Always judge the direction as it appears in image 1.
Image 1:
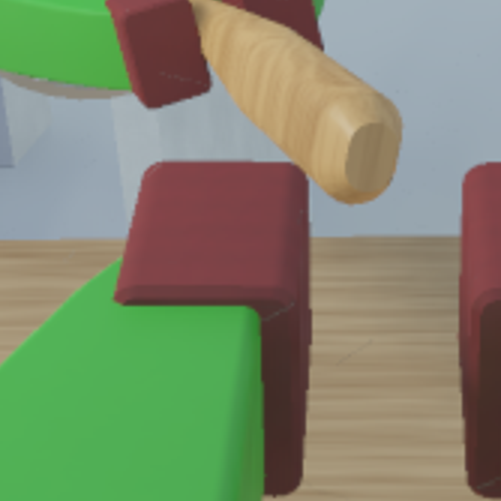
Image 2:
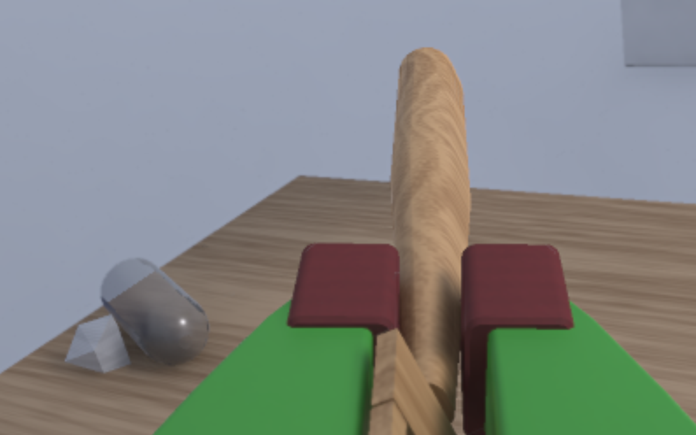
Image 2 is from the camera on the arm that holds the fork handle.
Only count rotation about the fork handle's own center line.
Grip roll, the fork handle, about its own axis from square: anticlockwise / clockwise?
clockwise
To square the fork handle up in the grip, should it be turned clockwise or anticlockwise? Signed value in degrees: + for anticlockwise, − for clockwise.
25
